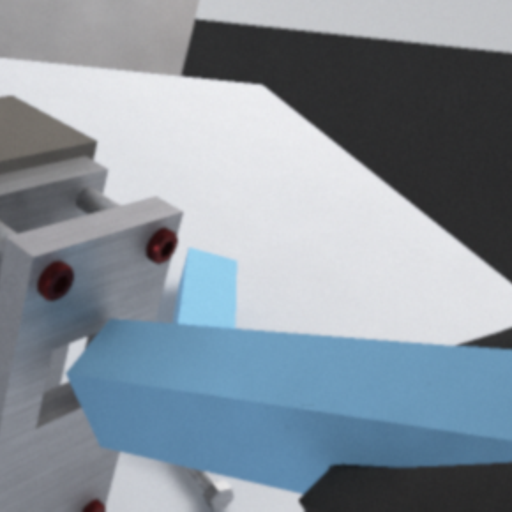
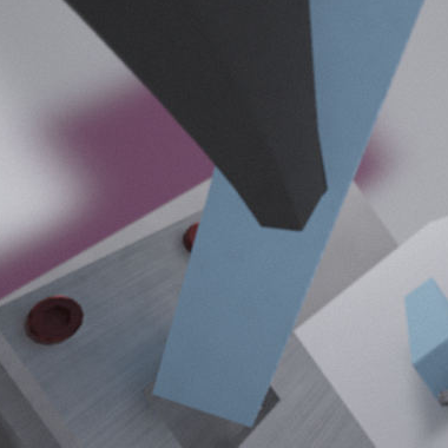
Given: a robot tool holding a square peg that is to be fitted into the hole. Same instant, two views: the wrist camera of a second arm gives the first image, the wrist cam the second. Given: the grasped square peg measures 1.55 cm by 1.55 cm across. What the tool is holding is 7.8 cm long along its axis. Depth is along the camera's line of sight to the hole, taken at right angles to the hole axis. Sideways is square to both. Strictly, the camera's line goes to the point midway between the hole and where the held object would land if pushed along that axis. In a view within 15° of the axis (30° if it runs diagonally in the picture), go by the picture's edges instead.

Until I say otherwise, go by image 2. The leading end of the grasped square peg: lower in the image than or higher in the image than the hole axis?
higher
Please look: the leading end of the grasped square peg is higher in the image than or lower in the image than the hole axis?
higher
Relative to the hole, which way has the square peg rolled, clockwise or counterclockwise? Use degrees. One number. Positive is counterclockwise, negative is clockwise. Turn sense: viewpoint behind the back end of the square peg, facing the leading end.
19
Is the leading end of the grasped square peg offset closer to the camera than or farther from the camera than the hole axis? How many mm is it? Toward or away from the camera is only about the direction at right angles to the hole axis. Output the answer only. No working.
1 mm closer
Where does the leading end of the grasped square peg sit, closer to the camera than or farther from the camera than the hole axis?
closer
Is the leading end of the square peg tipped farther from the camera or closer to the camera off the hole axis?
farther
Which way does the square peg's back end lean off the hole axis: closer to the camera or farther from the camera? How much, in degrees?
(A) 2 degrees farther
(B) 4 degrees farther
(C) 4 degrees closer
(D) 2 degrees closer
D
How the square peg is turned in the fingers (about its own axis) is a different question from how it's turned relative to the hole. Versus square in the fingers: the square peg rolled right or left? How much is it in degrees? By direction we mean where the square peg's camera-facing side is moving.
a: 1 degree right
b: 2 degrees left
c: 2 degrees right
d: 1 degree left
c
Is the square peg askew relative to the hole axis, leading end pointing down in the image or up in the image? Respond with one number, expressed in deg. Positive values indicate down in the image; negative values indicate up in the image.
30
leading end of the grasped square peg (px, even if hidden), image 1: [102, 380]
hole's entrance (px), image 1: [78, 375]
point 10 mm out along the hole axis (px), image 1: [119, 411]
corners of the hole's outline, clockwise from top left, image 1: [52, 350], [120, 323], [101, 398], [35, 429]
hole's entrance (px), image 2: [217, 395]
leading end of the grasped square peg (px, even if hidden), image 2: [223, 374]
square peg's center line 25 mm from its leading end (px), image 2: [264, 256]
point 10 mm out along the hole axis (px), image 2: [248, 380]
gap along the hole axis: 5 mm
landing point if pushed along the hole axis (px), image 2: [208, 382]
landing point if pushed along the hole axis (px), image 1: [81, 363]
